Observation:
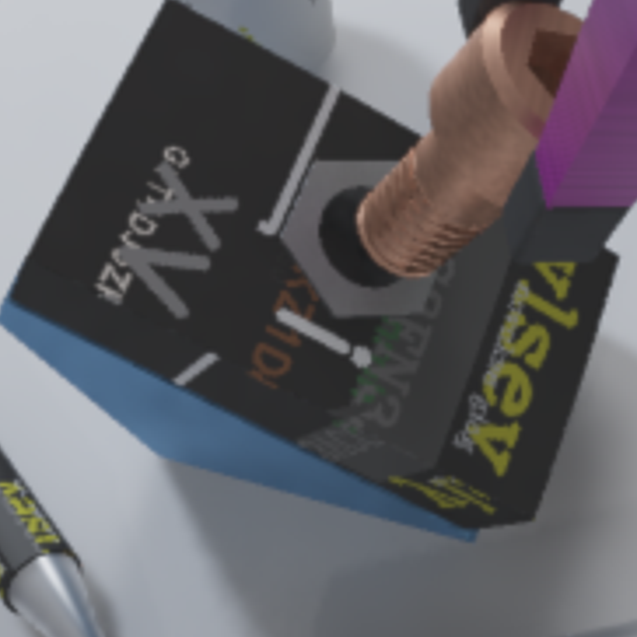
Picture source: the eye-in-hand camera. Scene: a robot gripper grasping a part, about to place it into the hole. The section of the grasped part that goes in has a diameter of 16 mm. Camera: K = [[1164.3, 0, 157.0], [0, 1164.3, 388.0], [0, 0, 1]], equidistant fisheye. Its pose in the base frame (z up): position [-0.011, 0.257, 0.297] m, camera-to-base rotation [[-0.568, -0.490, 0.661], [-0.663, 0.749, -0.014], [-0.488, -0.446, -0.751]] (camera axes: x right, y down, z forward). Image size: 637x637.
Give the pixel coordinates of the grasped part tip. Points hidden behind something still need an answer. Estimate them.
(400,234)
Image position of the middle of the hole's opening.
(368,236)
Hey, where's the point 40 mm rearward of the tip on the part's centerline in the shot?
(546,96)
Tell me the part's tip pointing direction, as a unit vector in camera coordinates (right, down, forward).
[-0.31, 0.34, 0.89]
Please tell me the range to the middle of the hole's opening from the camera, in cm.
18.2 cm
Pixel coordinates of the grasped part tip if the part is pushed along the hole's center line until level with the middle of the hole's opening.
(394,238)
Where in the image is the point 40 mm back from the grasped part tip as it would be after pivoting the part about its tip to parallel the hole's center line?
(529,140)
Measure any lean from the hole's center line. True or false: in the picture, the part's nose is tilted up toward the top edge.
False
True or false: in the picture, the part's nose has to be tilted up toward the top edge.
True
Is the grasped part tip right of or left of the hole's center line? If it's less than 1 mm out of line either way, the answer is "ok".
right
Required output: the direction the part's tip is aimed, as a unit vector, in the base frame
[0.60, 0.45, -0.67]
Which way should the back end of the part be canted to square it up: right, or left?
It should be canted left.
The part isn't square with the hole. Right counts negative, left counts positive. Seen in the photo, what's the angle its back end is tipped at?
-6°
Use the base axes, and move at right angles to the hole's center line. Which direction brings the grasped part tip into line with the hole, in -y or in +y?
+y
